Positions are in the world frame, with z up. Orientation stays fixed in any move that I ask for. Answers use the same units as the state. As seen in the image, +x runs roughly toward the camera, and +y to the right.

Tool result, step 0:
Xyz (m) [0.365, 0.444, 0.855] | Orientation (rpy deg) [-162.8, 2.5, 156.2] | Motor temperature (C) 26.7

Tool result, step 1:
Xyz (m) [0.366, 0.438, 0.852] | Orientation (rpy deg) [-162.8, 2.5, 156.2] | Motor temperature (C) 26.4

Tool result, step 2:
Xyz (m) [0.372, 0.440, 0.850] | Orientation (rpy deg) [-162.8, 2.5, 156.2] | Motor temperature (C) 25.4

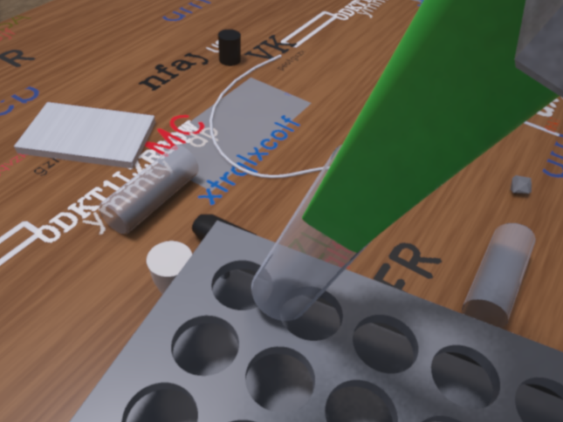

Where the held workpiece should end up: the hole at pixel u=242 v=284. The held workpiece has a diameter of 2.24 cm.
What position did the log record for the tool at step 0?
[0.365, 0.444, 0.855]
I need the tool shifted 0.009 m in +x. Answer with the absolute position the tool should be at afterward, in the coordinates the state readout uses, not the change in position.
[0.381, 0.440, 0.850]
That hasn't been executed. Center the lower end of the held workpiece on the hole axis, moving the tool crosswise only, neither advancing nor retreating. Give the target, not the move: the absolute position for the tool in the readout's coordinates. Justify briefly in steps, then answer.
Now at [0.372, 0.440, 0.850]
Move by [-0.007, -0.014, 0.000]
x: 0.372 - 0.007 = 0.365
y: 0.440 - 0.014 = 0.426
z: 0.850 + 0.000 = 0.850
Answer: [0.365, 0.426, 0.850]
